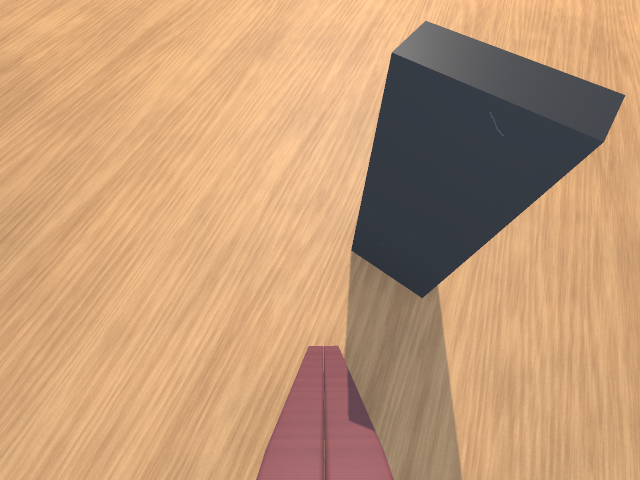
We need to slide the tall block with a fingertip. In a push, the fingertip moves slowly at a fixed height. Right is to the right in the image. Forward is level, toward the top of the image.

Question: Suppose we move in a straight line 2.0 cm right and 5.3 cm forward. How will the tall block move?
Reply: It slides, and turns clockwise by about 35° (seen from above).

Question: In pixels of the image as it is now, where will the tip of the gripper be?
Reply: (367, 231)

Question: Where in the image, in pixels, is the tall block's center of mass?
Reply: (423, 209)

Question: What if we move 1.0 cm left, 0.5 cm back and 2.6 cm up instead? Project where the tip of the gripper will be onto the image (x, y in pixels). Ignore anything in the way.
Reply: (289, 368)
